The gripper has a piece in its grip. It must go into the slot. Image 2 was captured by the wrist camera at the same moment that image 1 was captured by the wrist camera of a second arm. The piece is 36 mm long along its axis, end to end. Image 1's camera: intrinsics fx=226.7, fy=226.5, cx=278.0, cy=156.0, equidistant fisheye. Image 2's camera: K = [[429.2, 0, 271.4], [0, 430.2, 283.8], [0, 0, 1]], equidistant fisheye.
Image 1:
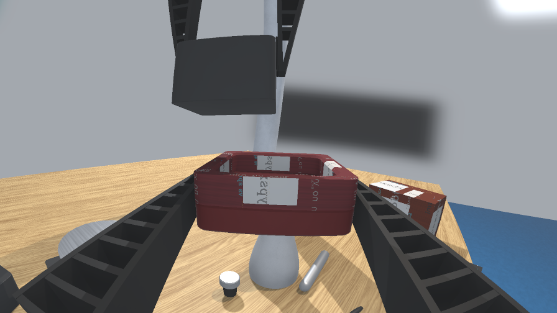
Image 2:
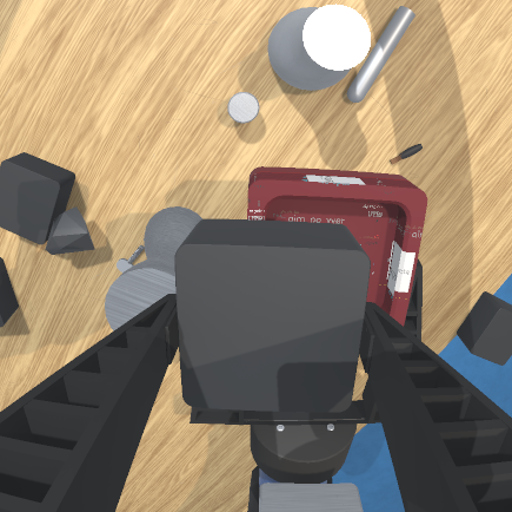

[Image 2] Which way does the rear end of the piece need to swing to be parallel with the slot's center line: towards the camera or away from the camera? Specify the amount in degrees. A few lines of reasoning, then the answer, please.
Leading end at [270, 293]
30 mm back along its center line: [269, 328]
If it were straight, that would be at [272, 337]
The difference has a component of 9.1 px towards the camera
At about 2.61 px/mm, that's 9.1 / 2.61 = 3.5 mm
Its rear end leans asin(3.5 / 30) = 7° that way, so its leading end points away from the camera
Answer: 7° away

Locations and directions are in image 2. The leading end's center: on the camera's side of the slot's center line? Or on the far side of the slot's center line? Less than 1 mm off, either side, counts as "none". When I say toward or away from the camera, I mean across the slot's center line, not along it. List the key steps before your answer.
Image 2: leading end at [270, 293], slot at [333, 268]
Image 1: leading end at [230, 108], slot at [276, 161]
Let g be the gap along the axis, d the offset away from image 2's camera, and s the offset to the right in image 2
s ≈ -28.4 mm
In image 2 it looks 0.2 mm out along the axis: 0.45 g + 0.88 d + 0.14 s = 0.2
In image 1 it looks 32.0 mm out along the axis: 0.98 g - 0.17 d + 0.05 s = 32.0
Solving: g = 32.1 mm, d = -11.7 mm
Answer: Camera's side

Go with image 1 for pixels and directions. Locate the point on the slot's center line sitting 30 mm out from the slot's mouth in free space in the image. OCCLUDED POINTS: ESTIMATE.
[278, 112]

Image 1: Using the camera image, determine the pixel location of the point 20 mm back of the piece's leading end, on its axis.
[231, 78]

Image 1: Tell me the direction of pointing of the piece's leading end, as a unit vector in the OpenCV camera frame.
[0.00, 1.00, 0.05]

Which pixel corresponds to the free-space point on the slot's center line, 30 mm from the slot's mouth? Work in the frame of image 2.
[345, 300]

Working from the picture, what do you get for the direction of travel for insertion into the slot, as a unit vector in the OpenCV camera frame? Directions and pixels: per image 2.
[-0.03, -0.45, 0.89]

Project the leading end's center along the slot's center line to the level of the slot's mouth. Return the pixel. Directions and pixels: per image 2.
[268, 260]

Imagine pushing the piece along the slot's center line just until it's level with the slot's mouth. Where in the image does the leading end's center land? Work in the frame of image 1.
[229, 158]

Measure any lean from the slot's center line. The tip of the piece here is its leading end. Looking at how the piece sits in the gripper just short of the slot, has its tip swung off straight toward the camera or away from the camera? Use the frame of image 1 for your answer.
Its tip has swung 7° toward the camera.

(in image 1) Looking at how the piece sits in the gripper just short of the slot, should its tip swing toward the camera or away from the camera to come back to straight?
Its tip should swing 7° away from the camera.
